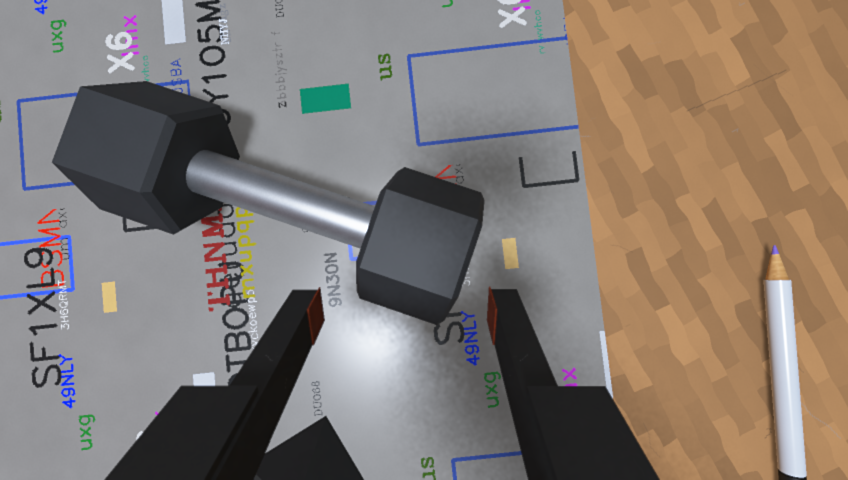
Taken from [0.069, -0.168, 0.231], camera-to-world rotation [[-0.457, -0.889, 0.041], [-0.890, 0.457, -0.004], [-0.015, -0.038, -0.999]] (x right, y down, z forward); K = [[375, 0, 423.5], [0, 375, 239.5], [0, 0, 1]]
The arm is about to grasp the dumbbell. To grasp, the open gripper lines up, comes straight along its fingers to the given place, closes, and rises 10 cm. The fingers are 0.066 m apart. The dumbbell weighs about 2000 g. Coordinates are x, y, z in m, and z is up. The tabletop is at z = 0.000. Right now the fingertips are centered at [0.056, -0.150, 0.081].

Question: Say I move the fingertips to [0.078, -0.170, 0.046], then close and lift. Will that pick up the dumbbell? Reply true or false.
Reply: false

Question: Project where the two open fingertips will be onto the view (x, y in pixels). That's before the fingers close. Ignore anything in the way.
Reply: [357, 235] and [490, 234]

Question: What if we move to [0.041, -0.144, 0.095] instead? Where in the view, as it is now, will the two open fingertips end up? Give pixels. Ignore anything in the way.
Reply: [313, 354] and [496, 353]

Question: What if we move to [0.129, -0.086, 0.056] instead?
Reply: [148, 221] and [286, 220]

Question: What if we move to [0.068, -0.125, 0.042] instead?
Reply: [288, 295] and [419, 295]

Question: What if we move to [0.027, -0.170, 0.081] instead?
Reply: [398, 346] and [565, 346]
